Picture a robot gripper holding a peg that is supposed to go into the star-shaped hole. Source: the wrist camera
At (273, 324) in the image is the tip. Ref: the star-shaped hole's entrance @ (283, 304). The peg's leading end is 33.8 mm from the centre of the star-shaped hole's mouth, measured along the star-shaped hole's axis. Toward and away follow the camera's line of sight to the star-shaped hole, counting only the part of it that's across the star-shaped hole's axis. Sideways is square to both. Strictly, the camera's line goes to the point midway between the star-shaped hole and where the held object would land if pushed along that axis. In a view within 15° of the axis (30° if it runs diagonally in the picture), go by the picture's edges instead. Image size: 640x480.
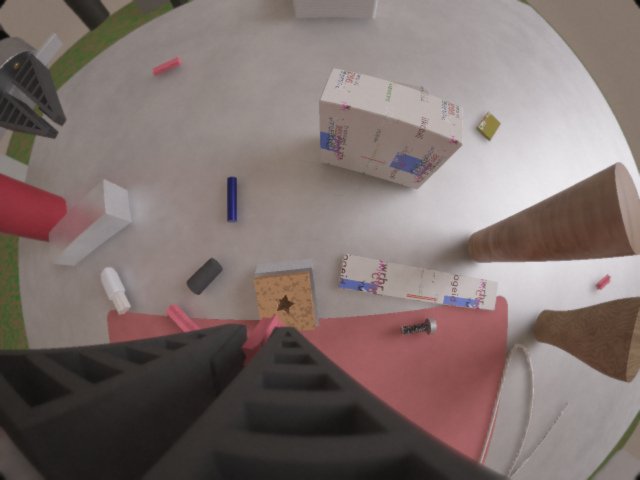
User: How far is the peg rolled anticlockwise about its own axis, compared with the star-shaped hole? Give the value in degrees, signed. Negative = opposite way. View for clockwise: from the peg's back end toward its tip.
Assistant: -7
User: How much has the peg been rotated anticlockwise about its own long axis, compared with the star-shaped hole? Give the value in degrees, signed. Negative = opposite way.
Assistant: -7
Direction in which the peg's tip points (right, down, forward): [-0.02, 0.02, 1.00]
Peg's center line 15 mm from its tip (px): (266, 336)
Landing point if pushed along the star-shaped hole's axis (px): (283, 304)
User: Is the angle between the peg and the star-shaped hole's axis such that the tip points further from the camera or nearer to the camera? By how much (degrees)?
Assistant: Further, 1°
